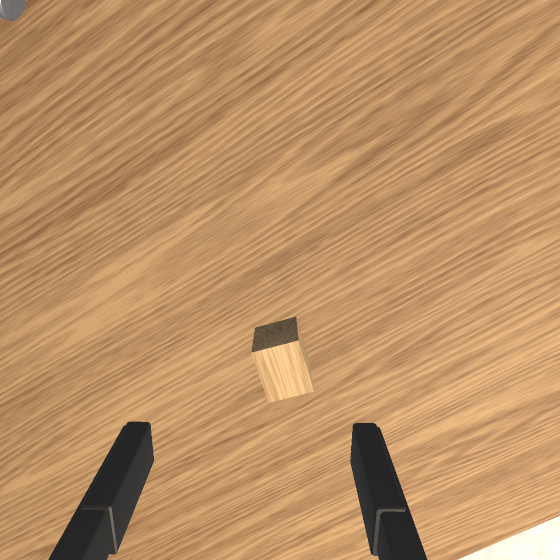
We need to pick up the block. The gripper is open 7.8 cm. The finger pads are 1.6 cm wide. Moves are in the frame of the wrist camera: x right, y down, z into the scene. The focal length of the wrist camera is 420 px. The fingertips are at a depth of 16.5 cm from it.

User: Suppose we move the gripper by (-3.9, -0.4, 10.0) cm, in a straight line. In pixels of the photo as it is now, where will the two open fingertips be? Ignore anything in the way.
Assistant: (138, 374) and (262, 375)

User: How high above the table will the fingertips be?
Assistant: 2.3 cm

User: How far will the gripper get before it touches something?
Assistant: About 9.2 cm
